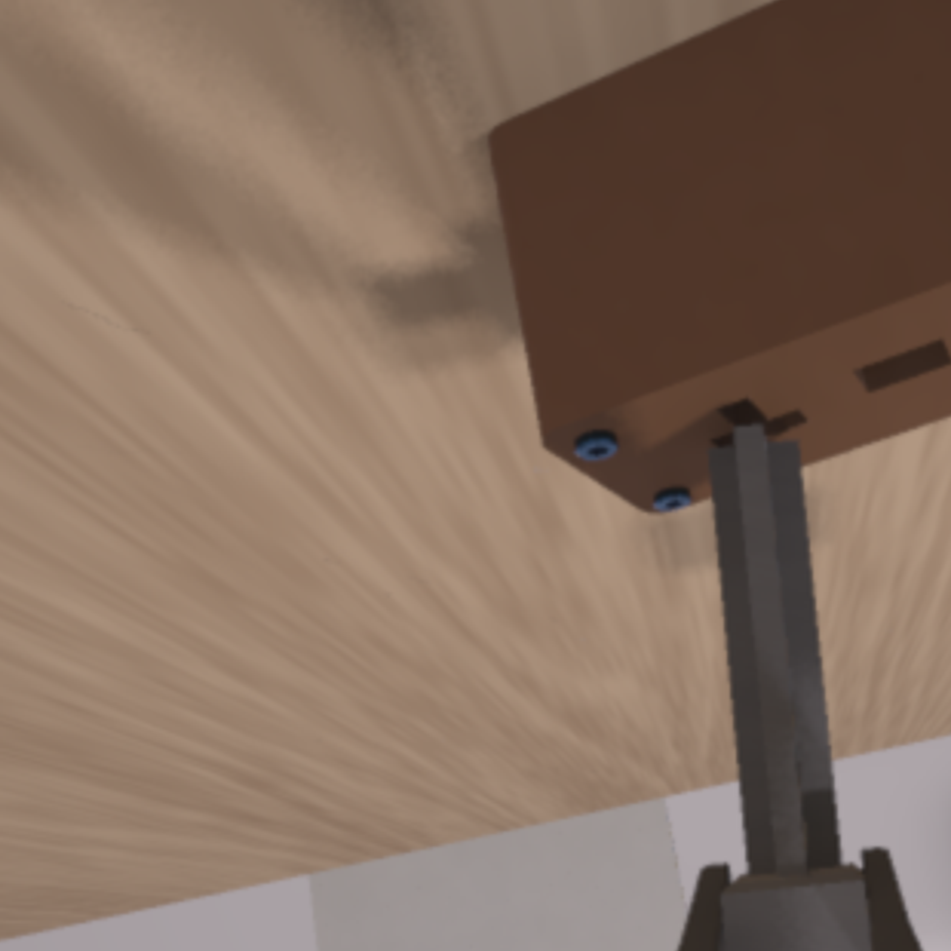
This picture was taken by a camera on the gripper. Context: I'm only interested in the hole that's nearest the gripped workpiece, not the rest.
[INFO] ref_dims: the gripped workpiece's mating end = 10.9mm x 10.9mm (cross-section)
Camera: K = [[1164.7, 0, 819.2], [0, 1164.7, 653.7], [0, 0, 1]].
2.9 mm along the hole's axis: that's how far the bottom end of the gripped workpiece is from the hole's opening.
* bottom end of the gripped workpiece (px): (751, 440)
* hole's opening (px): (750, 421)
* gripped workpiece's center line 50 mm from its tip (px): (794, 872)
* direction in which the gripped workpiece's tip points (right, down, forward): [-0.10, -0.99, 0.11]
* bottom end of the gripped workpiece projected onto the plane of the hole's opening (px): (746, 417)
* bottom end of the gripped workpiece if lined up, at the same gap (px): (755, 443)
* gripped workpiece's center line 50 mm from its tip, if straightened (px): (848, 863)

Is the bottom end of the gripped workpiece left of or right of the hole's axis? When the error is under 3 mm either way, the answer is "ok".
ok

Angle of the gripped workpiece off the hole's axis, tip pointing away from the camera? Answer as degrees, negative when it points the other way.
-7

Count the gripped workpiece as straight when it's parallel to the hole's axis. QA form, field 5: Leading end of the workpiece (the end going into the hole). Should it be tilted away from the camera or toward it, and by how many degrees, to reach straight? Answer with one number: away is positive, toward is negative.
7°

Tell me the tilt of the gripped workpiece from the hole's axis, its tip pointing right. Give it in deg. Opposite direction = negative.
7

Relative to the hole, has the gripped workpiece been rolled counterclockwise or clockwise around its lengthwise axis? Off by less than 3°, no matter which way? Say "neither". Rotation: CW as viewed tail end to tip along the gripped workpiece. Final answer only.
clockwise
